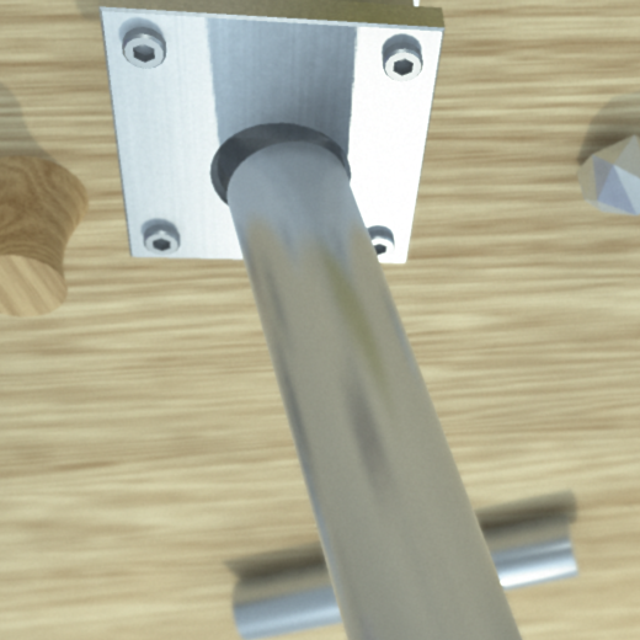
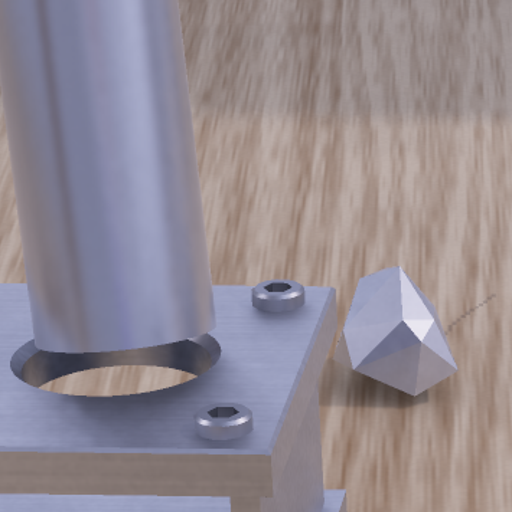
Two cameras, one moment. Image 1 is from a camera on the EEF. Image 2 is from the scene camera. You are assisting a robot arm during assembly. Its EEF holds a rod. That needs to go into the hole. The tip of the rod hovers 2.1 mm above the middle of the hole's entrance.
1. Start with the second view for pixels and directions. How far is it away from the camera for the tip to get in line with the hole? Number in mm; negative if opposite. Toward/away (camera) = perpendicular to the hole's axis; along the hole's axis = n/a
-1

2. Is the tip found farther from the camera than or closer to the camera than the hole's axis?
Farther

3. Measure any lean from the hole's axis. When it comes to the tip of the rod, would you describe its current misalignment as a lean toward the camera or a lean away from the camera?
Toward

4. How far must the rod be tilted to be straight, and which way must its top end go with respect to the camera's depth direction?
12 degrees, top end toward the camera

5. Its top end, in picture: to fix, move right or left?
right

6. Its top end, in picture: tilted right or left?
left

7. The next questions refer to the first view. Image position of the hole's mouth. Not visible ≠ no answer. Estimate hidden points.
[281, 175]

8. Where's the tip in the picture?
[288, 190]

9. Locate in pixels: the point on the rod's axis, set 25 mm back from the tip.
[324, 302]

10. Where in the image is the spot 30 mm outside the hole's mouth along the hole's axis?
[285, 325]

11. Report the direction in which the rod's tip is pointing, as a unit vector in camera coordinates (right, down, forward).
[-0.31, -0.74, 0.60]

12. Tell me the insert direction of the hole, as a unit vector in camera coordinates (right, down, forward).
[-0.12, -0.81, 0.58]

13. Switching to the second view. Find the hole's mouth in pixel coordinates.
[116, 356]

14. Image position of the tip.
[126, 334]

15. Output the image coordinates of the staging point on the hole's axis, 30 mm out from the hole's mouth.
[92, 80]

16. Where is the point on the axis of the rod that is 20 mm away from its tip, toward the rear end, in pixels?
[102, 145]

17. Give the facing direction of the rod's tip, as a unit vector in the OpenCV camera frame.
[0.08, 0.97, 0.24]

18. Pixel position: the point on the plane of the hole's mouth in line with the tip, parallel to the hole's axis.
[127, 353]

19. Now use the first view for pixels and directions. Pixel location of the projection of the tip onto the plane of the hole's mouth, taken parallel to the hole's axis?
[287, 180]

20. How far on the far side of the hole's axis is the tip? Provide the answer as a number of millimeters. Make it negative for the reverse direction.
1

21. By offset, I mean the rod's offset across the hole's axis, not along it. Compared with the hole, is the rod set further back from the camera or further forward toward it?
Further back

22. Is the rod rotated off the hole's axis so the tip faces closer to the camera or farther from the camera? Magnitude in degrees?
5° farther

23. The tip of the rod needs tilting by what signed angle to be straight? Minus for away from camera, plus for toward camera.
+5°

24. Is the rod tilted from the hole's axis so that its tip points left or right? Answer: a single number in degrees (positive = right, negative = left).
-11

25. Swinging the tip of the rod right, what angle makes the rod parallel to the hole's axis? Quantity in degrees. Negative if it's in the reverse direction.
11
